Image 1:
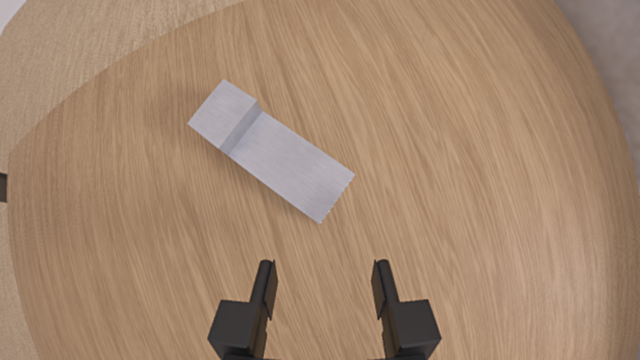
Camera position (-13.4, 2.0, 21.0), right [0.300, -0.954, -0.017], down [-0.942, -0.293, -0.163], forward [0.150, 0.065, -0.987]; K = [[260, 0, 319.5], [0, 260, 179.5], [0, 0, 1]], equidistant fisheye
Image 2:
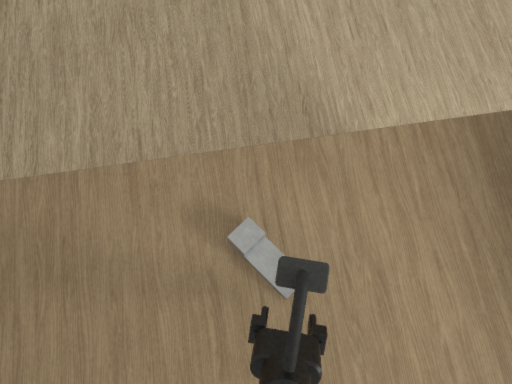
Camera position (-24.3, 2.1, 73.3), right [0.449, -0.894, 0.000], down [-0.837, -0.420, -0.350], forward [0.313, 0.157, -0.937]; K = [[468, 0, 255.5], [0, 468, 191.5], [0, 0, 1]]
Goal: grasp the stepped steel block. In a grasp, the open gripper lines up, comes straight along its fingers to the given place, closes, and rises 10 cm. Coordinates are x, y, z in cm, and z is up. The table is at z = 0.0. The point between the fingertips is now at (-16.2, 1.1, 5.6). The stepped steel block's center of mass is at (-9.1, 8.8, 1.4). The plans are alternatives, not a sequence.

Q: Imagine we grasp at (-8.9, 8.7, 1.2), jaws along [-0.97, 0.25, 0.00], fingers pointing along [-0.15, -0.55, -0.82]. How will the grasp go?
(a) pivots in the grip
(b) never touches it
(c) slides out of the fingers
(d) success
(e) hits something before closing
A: d

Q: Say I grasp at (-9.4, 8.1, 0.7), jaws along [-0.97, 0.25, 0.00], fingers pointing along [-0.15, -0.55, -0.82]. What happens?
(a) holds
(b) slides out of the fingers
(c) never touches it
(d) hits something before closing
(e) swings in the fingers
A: a

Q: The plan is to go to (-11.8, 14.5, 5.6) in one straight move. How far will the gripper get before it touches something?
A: All the way

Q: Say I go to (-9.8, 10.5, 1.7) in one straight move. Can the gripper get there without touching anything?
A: No
